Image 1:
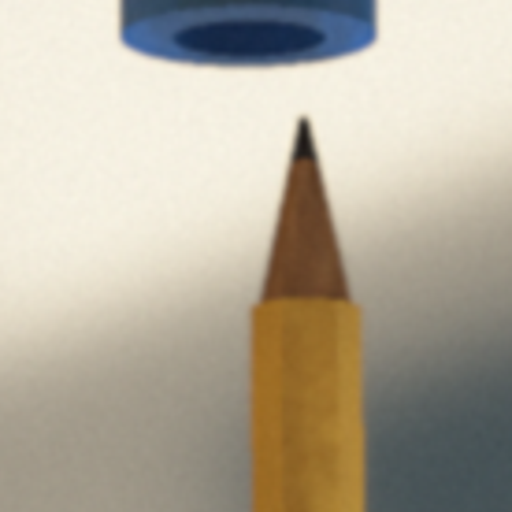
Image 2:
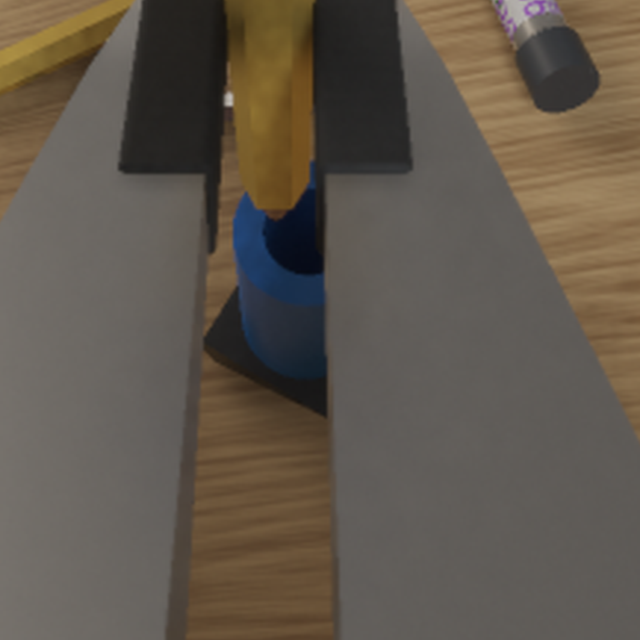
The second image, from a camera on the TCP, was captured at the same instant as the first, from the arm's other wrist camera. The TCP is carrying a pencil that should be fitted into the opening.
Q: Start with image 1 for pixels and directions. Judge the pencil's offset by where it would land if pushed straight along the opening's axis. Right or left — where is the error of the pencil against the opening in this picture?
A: Right
